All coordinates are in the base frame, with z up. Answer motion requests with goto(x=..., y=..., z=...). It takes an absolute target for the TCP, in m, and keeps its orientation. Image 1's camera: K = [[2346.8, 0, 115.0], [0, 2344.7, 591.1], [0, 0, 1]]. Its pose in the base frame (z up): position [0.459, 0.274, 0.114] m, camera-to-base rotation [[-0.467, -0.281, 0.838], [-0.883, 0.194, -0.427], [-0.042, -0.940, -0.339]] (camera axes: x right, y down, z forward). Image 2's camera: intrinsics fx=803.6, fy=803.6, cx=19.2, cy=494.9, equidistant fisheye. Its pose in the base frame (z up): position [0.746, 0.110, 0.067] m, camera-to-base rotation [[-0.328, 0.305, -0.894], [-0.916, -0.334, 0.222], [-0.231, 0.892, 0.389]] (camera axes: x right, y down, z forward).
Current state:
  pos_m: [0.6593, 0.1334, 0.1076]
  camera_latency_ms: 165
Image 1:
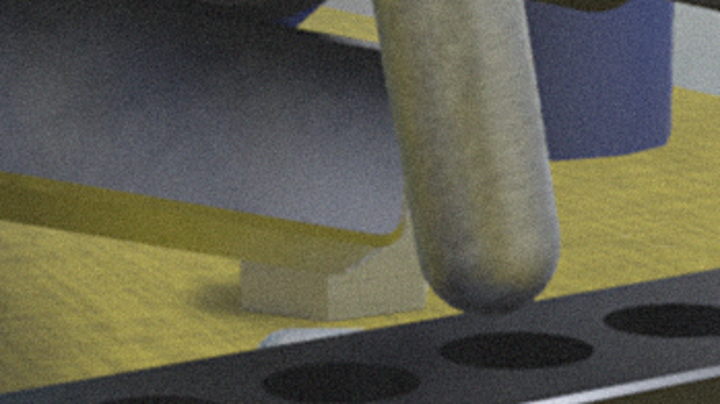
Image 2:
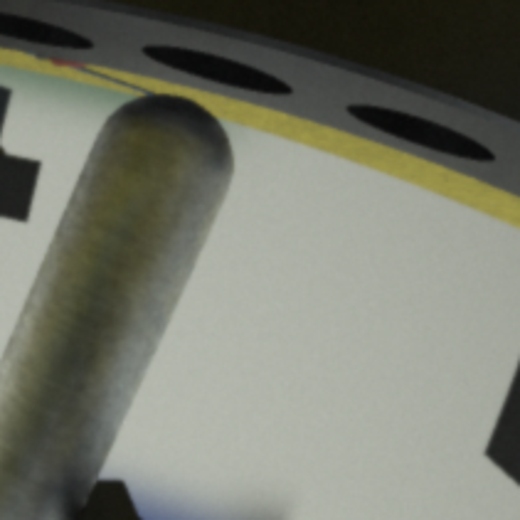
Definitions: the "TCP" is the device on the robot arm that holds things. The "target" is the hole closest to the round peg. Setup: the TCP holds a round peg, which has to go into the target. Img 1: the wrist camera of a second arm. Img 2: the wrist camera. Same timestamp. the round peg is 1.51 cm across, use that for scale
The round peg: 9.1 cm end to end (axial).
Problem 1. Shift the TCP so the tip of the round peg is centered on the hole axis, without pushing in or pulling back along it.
goto(x=0.6590, y=0.1315, z=0.1076)

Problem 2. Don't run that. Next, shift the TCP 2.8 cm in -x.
goto(x=0.6313, y=0.1334, z=0.1076)
